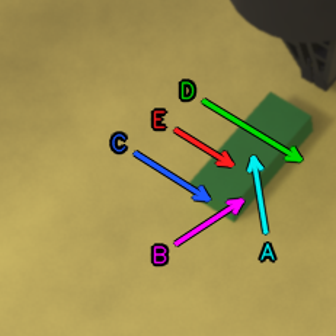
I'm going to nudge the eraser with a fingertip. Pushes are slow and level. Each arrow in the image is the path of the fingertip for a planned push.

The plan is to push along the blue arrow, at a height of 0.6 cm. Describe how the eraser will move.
It slides, and turns counterclockwise by about 25° (seen from above).
